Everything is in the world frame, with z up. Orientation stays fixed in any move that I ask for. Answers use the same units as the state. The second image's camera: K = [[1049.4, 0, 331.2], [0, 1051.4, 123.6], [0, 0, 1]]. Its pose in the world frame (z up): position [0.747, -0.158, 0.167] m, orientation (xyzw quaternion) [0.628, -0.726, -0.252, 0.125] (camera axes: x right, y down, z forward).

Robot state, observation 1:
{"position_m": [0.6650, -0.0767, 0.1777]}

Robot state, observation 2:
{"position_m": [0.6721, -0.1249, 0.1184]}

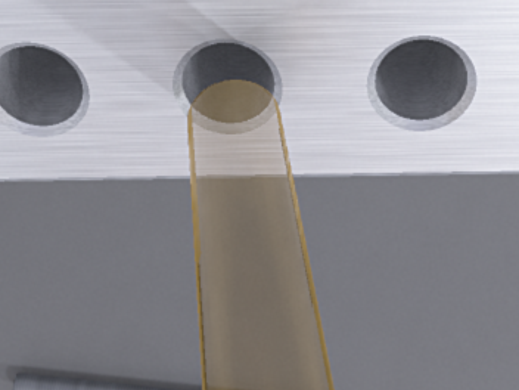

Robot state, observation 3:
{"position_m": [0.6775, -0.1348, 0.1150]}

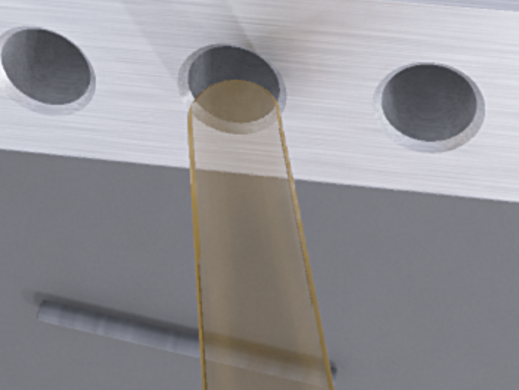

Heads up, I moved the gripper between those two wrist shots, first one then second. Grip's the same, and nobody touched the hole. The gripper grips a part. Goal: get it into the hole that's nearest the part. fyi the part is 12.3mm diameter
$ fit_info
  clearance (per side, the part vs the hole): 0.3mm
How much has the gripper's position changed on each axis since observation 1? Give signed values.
[0.0125, -0.0581, -0.0627]

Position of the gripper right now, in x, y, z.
[0.6775, -0.1348, 0.1150]
